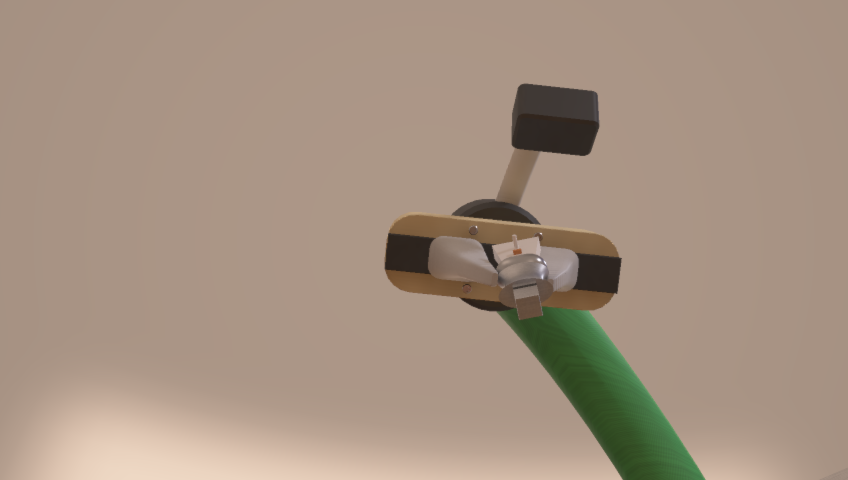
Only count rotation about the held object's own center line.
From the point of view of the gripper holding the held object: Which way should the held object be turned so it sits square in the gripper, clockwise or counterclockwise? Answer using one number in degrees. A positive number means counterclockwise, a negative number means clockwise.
+19
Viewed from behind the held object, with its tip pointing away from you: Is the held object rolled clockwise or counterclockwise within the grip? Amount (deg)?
19 degrees clockwise
